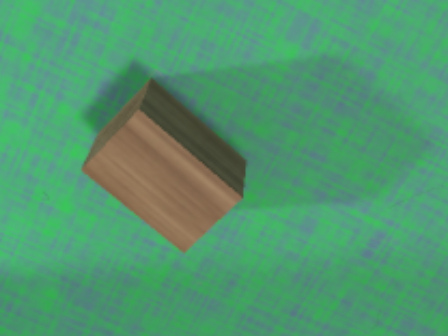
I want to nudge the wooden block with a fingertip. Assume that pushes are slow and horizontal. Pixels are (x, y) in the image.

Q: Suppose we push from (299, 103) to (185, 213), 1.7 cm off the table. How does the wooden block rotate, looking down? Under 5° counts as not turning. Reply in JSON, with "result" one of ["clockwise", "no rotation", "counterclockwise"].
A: {"result": "clockwise"}
